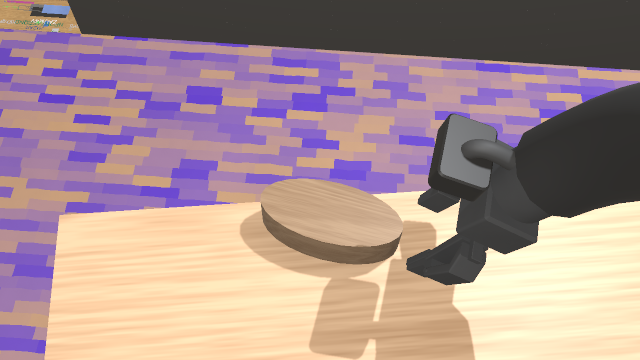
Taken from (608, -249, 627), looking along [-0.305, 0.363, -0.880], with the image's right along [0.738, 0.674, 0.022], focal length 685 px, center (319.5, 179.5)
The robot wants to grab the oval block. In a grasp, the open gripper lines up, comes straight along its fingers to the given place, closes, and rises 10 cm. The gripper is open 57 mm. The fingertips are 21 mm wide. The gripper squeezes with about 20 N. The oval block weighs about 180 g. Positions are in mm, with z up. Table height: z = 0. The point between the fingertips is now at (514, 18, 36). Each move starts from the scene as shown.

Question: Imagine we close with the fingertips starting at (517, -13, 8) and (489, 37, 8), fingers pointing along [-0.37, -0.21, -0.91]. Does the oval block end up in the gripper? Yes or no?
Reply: No

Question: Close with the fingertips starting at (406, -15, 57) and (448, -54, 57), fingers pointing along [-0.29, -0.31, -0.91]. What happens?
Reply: The fingers miss it, and close on air.

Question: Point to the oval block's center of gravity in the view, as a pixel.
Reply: (330, 221)

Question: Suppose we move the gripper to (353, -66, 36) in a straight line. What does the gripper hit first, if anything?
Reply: The oval block
